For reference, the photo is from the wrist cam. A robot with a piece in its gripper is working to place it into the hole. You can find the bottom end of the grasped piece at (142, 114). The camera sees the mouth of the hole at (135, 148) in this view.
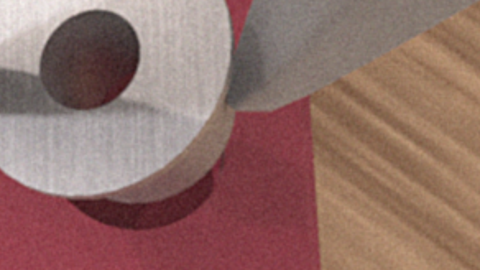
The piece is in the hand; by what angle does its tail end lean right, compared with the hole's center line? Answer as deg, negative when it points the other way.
-19.7
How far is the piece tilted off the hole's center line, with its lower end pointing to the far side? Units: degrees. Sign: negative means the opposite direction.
+10.9
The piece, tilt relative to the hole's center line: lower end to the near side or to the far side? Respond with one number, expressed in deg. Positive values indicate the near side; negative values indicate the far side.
-10.9
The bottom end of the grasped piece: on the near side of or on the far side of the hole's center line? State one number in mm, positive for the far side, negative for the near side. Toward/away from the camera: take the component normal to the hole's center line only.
-0.3
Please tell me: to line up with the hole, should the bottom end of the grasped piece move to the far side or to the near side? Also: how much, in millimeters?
far side, 0.3 mm
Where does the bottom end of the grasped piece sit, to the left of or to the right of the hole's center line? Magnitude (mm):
right, 0.1 mm
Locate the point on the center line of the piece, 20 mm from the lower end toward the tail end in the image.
(95, 65)
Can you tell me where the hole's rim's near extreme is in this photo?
(120, 228)
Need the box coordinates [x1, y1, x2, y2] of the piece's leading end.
[57, 27, 235, 202]
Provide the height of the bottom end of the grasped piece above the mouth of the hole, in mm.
12.1 mm
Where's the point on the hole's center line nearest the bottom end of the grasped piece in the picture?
(142, 112)
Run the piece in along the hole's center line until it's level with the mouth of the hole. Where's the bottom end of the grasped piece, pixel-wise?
(135, 150)
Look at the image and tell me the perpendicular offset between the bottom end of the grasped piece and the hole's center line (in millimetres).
0.3 mm
